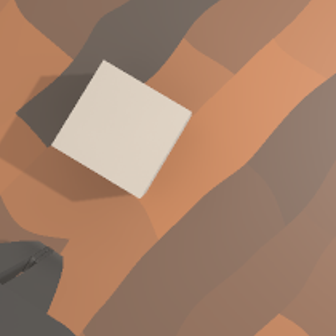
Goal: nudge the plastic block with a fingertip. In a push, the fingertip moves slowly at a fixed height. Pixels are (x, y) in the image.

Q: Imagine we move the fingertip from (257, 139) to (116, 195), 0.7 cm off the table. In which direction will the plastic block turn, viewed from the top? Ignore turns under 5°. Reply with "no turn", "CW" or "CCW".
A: CW

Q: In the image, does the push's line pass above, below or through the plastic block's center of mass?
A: Below it
